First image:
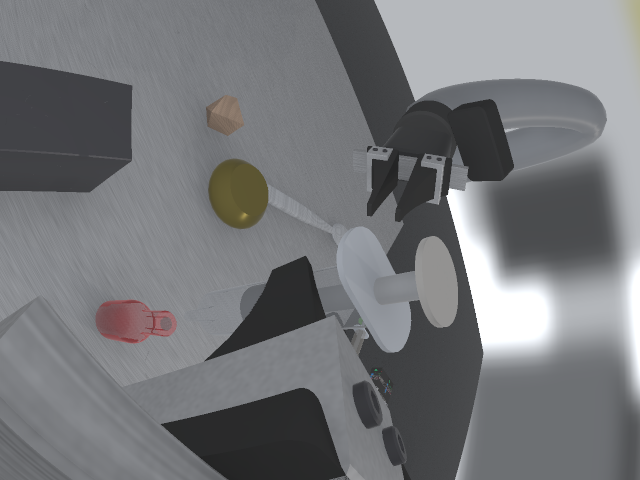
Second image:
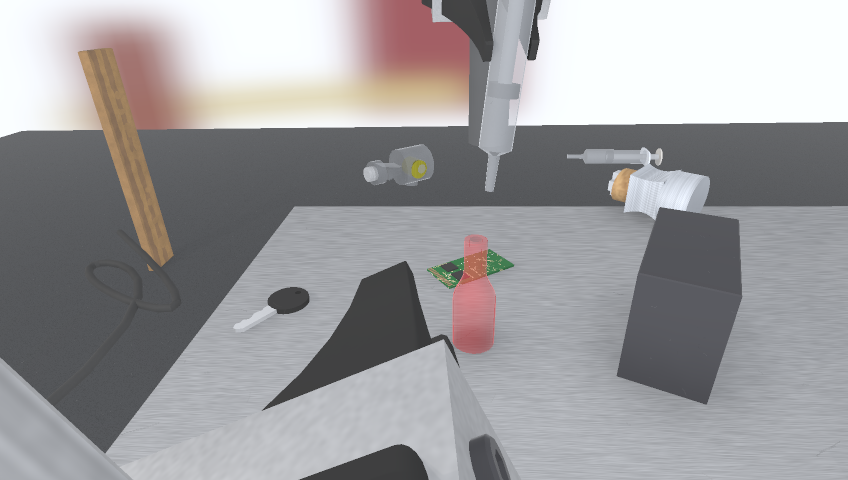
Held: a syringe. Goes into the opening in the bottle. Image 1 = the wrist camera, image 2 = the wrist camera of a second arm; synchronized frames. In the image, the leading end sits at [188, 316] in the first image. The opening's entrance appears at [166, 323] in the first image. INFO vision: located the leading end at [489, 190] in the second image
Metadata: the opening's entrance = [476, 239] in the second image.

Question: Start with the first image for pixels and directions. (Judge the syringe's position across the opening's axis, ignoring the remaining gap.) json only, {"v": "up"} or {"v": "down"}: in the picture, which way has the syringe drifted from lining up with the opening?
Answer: {"v": "up"}
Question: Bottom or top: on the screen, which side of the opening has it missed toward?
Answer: top
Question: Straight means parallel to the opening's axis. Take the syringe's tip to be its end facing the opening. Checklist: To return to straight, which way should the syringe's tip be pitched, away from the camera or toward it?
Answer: The tip should be pitched 6° toward the camera.
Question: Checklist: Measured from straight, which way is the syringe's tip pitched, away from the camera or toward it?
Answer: The tip is pitched 6° away from the camera.
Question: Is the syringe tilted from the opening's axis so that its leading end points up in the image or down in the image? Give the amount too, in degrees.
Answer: Down, 3°
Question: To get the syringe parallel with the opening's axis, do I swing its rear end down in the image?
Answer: Yes
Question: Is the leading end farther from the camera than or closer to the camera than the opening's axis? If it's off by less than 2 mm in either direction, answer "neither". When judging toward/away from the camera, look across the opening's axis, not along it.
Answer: Closer
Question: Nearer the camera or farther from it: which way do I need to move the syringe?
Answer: Farther from it.
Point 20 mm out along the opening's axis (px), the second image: [477, 203]
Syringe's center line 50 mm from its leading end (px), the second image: [504, 84]
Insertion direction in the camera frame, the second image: [0.02, 0.89, 0.45]
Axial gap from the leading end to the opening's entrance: 26.1 mm
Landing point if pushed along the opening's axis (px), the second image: [487, 237]
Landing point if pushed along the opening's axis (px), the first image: [157, 315]
